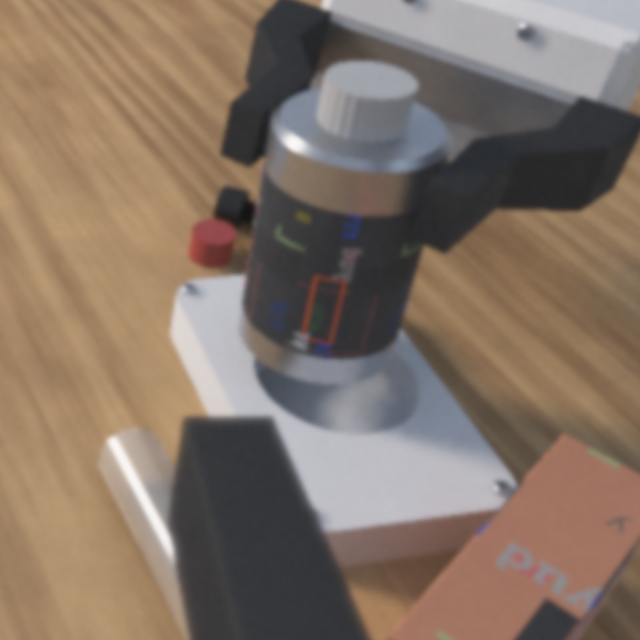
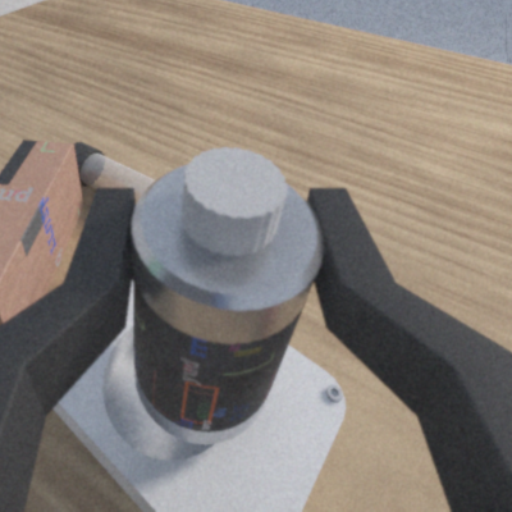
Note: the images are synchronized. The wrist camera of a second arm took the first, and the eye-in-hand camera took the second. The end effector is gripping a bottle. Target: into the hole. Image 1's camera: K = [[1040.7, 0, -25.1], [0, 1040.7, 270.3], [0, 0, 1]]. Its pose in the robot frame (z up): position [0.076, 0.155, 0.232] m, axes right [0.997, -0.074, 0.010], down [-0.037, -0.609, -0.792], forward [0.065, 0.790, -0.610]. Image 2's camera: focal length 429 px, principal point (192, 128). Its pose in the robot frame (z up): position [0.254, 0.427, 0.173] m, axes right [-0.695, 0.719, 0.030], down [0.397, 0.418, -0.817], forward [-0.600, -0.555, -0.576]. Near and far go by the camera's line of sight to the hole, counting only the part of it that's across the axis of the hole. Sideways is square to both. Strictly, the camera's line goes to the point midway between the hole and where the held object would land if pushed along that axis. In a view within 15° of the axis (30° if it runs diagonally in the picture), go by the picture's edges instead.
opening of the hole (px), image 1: (335, 375)
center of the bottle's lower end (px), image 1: (313, 338)
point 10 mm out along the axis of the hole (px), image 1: (342, 350)
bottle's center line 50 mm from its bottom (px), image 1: (344, 197)
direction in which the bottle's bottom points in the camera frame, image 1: [0.02, 0.81, 0.58]
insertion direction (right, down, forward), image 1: [-0.01, 0.79, 0.61]
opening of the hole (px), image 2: (173, 376)
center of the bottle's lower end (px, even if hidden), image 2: (201, 366)
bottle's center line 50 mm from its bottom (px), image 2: (218, 276)
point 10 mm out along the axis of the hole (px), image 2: (173, 361)
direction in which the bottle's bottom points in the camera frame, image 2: [-0.07, 0.81, 0.58]
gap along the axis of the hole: 8.6 mm
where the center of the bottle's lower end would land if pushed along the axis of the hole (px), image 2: (200, 379)
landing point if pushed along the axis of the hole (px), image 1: (307, 359)
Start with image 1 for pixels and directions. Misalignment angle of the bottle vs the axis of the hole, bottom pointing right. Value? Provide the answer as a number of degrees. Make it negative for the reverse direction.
2
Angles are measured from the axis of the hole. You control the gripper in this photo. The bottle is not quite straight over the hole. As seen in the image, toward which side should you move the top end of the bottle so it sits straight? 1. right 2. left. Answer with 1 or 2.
1
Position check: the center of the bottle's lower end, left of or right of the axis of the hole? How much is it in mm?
left, 8.9 mm
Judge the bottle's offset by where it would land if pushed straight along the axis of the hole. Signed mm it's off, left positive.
8.9 mm
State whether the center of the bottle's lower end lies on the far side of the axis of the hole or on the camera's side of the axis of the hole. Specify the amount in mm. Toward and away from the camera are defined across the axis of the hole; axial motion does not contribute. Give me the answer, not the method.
far side, 3.6 mm
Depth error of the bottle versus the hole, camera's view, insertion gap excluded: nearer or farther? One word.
farther
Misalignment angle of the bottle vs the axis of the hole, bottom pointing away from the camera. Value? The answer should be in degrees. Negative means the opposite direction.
-1
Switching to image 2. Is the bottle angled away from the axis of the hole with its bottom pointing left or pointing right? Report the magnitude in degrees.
left, 3°
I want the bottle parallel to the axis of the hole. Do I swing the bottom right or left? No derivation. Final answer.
right
